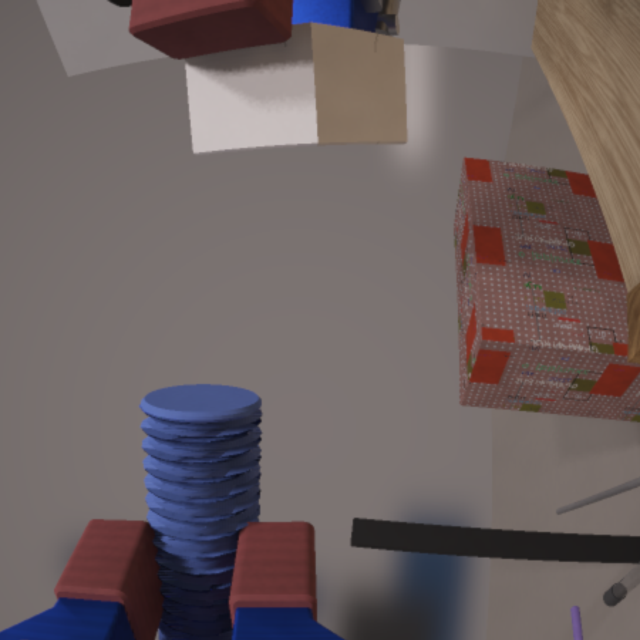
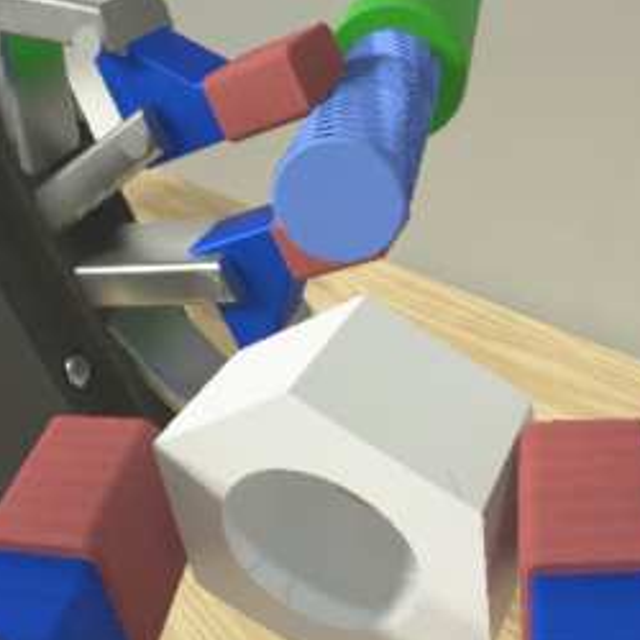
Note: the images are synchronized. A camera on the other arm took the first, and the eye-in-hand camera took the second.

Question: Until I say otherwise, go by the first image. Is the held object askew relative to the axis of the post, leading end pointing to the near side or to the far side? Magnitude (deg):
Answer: 13.4° to the far side
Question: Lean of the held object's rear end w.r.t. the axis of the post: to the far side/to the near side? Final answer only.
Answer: Near side
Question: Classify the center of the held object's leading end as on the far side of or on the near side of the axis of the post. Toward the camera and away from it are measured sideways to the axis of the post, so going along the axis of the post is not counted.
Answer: Far side
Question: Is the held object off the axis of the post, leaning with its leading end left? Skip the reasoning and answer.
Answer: No
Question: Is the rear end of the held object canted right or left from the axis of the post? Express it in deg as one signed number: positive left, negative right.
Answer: 7.0
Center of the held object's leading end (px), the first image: (293, 146)
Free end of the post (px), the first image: (201, 396)
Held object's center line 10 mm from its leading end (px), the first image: (288, 73)
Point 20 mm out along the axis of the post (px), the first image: (203, 235)
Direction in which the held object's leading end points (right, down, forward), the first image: [0.06, 0.86, 0.51]
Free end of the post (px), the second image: (338, 203)
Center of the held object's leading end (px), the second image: (386, 446)
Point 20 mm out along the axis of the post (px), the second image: (301, 293)
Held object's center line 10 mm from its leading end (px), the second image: (338, 523)
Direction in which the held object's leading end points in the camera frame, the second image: [0.27, -0.42, 0.87]
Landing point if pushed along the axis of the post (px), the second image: (420, 263)
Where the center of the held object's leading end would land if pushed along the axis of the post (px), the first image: (283, 389)
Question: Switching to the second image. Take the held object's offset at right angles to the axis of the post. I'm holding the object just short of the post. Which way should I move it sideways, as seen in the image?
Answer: Left.
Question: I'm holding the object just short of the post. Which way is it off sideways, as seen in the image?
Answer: Right.
